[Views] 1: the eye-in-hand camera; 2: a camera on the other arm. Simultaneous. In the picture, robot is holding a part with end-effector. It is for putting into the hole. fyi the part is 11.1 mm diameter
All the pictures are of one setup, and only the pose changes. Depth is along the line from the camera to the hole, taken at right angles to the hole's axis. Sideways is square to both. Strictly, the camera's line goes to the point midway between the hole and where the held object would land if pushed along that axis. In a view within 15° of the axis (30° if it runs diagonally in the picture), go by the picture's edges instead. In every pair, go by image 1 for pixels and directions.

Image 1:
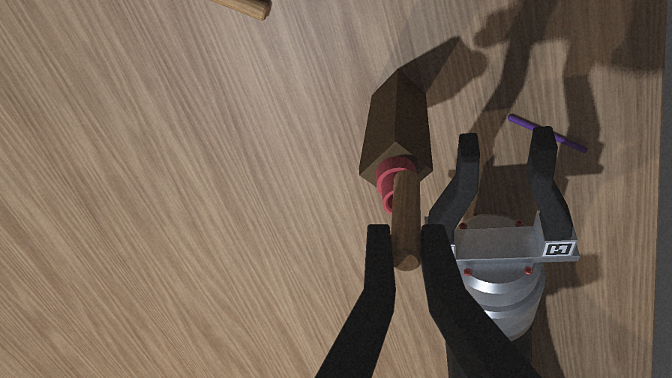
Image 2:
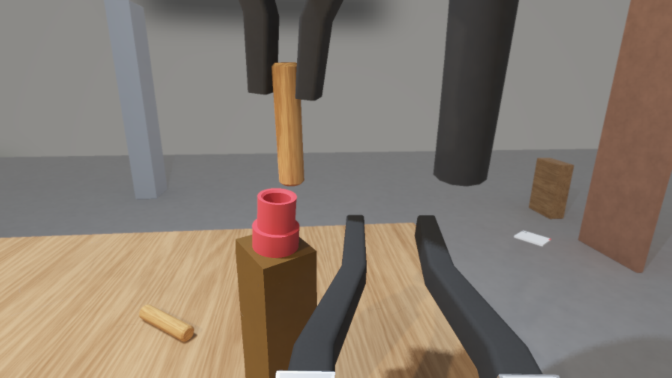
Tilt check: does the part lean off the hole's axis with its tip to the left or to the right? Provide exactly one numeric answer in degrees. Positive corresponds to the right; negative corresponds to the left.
6
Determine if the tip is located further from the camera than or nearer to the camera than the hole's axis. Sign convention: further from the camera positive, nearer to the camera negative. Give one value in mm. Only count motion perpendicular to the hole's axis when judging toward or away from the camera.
-13.5
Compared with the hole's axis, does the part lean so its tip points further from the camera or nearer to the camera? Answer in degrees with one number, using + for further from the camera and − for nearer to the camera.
2
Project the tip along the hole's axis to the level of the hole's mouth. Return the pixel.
(406, 177)

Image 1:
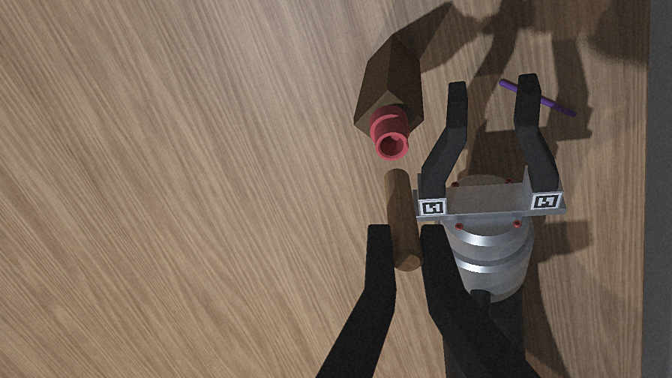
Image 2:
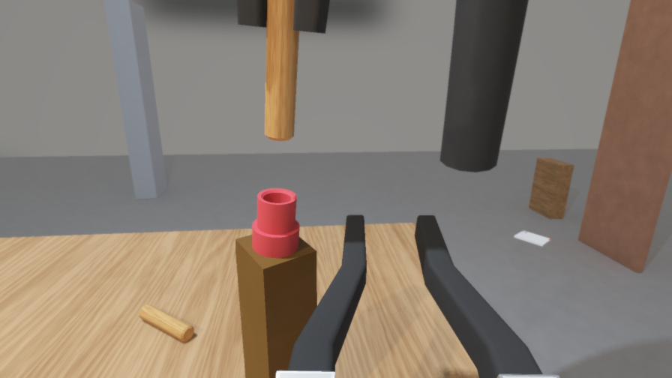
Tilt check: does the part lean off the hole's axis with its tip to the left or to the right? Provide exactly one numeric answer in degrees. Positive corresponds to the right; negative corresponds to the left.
0
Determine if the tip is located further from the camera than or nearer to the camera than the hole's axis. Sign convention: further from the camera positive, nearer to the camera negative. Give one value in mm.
0.0
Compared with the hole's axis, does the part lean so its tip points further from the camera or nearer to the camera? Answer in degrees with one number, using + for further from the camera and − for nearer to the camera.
0
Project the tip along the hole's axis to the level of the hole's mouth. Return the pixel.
(392, 146)

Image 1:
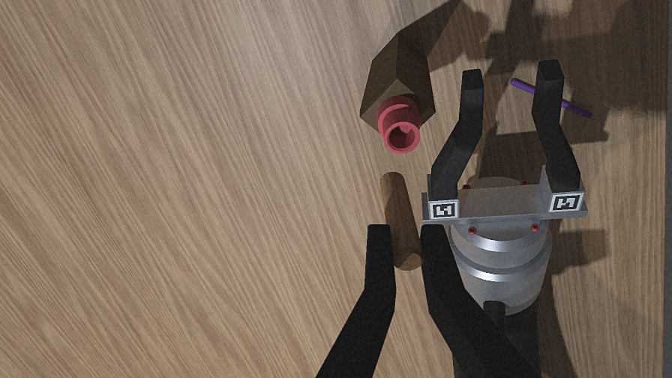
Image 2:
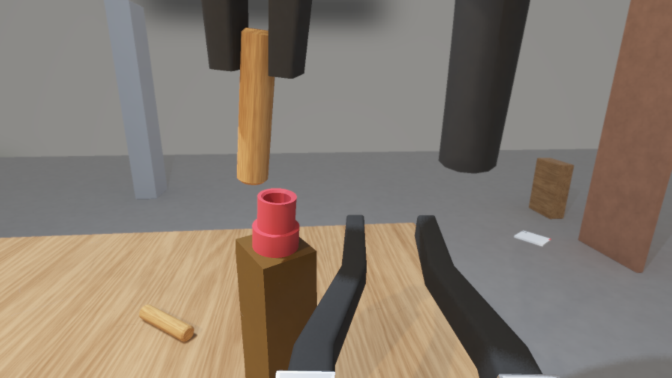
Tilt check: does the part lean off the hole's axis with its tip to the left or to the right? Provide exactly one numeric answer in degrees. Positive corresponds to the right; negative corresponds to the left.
-2
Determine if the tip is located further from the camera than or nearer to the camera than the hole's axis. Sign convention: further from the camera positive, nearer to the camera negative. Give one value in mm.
13.4
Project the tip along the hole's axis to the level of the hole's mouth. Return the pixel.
(389, 166)

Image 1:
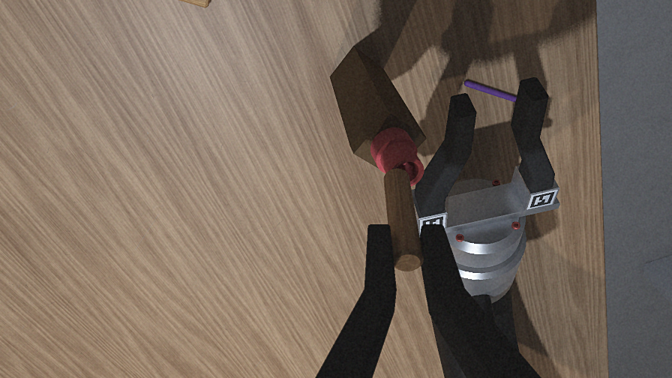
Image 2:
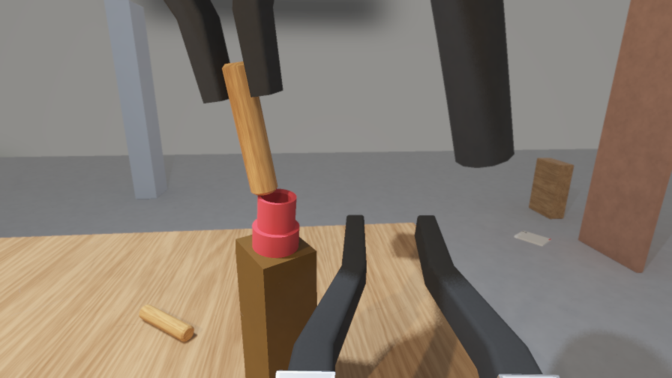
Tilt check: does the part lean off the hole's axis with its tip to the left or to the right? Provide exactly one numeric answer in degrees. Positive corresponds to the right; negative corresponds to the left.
12
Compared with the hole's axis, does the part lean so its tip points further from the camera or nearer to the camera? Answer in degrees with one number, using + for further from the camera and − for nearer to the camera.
7
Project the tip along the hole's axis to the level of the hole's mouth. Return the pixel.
(395, 175)

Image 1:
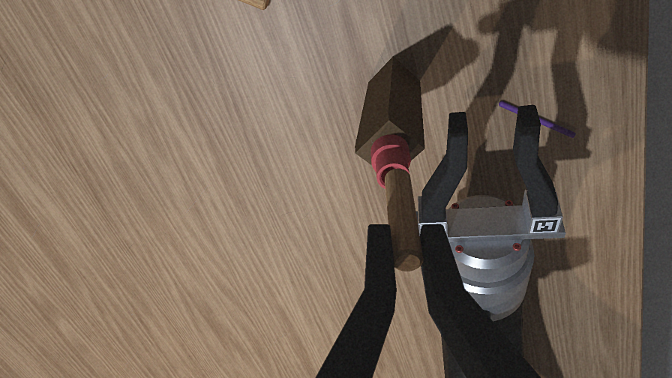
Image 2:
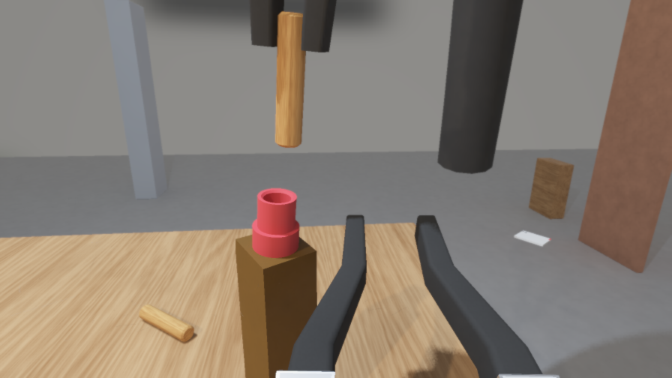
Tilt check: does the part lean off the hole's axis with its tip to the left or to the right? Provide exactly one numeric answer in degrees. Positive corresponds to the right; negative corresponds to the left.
1
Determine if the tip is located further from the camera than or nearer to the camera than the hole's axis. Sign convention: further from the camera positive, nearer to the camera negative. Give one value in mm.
-13.1
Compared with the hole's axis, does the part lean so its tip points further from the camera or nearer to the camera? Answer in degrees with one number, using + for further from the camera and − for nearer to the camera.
0
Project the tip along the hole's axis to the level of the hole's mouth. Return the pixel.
(394, 154)

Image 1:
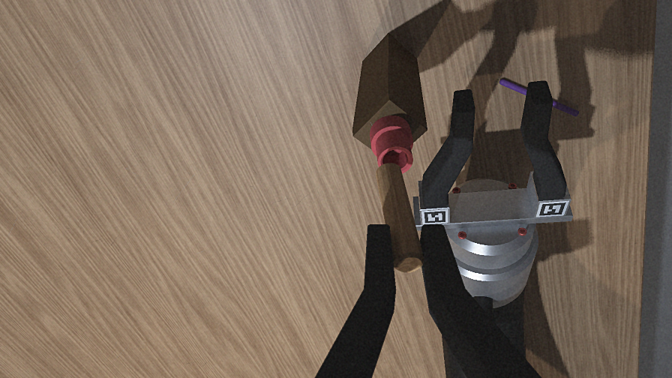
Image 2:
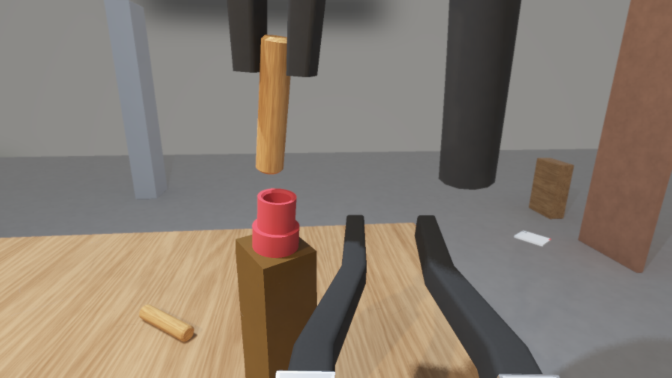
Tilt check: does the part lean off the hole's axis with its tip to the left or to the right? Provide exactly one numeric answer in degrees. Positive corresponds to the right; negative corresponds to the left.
-2
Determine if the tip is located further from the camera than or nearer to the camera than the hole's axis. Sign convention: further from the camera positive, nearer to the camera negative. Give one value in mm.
-3.1
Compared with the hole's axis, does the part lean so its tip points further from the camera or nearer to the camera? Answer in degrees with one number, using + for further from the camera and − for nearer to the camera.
-4
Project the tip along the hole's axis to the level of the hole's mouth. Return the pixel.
(385, 157)
